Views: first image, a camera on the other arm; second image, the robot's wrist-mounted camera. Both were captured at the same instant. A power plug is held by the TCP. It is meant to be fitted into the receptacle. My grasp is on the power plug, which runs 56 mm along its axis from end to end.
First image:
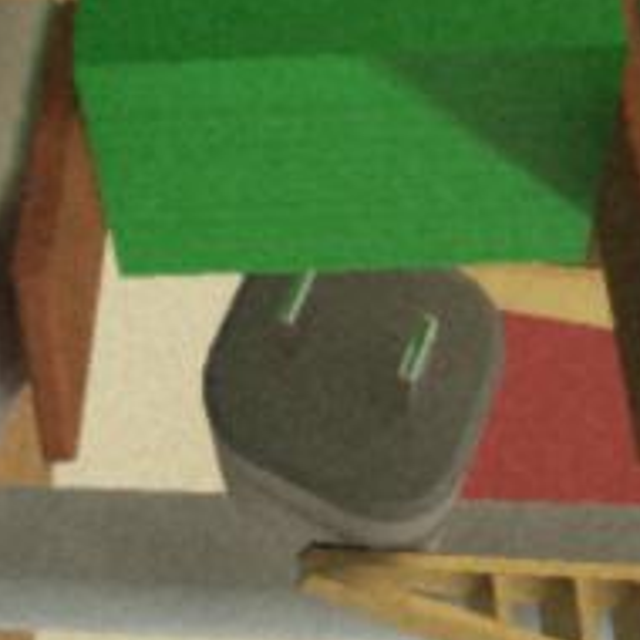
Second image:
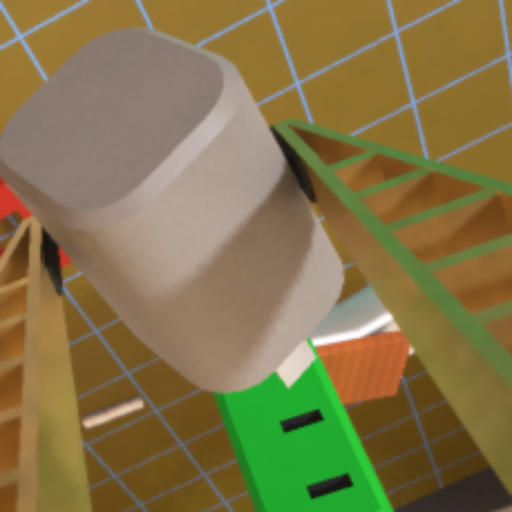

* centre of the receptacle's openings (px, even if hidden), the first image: (396, 190)
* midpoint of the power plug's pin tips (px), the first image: (357, 318)
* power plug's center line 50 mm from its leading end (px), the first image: (349, 429)
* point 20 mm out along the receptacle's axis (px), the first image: (391, 294)
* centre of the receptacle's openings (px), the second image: (315, 452)
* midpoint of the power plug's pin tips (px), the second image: (269, 349)
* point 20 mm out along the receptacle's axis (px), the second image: (294, 390)
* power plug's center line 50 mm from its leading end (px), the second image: (128, 146)
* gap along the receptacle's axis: 0.028 m
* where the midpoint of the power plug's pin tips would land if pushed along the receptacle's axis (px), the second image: (300, 439)
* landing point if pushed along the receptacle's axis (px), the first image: (358, 176)
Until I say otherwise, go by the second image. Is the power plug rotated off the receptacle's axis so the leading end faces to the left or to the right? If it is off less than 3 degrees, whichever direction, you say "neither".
right
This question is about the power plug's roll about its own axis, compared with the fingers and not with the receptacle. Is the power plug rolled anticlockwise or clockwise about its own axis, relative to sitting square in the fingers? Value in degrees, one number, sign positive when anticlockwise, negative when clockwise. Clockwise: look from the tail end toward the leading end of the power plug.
+27
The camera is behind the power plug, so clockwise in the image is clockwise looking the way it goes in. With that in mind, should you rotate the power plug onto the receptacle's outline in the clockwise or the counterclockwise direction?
Rotate it in the clockwise direction.
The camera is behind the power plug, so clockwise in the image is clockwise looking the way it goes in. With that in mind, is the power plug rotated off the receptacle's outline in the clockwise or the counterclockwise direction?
It's rotated off in the counterclockwise direction.
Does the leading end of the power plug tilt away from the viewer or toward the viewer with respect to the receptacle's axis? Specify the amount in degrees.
0 degrees
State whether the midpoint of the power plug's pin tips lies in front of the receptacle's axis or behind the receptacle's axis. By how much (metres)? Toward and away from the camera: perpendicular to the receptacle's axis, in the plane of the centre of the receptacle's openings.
behind, 0.003 m
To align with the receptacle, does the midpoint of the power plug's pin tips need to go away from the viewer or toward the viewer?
toward
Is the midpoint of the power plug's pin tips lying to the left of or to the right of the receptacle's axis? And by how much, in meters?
left, 0.002 m
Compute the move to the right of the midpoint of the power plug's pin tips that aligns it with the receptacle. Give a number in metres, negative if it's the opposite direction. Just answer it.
+0.002
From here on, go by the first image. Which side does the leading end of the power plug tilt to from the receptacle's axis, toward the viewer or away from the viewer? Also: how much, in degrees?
toward, 9 degrees
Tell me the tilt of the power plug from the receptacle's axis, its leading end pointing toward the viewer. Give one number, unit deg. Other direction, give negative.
+9
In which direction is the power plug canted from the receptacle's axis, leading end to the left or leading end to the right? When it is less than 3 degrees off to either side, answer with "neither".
neither
